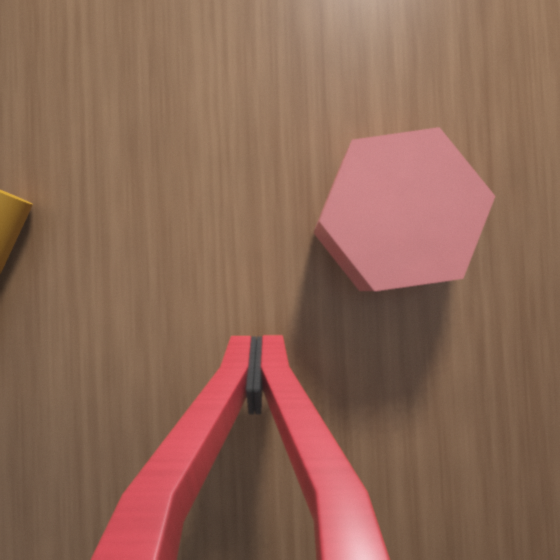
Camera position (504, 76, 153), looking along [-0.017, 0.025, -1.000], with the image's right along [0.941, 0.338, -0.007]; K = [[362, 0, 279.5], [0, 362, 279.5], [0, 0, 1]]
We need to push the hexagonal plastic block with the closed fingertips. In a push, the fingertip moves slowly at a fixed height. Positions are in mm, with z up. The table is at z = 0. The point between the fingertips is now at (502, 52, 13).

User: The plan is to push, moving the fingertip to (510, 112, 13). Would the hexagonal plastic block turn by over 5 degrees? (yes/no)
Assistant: yes

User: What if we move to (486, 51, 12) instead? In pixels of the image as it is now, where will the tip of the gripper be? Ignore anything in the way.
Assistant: (217, 335)

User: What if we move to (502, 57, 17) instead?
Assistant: (261, 337)
